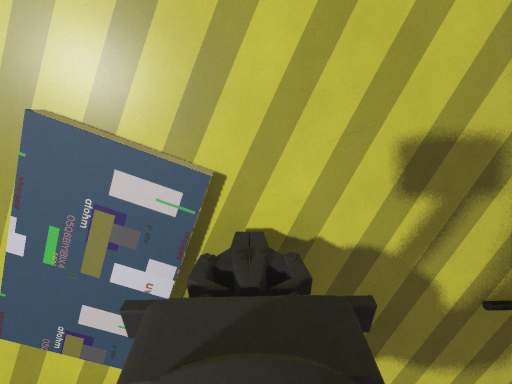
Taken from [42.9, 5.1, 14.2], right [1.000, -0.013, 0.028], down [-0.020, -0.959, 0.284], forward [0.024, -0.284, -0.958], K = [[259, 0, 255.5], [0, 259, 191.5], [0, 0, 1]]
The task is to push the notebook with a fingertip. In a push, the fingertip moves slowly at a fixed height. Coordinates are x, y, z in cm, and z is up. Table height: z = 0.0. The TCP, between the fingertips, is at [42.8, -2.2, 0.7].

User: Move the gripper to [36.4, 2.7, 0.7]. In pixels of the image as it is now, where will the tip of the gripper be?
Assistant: [123, 165]

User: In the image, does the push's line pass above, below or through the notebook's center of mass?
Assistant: Above it

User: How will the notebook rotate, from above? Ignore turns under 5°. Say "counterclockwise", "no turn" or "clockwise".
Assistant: counterclockwise
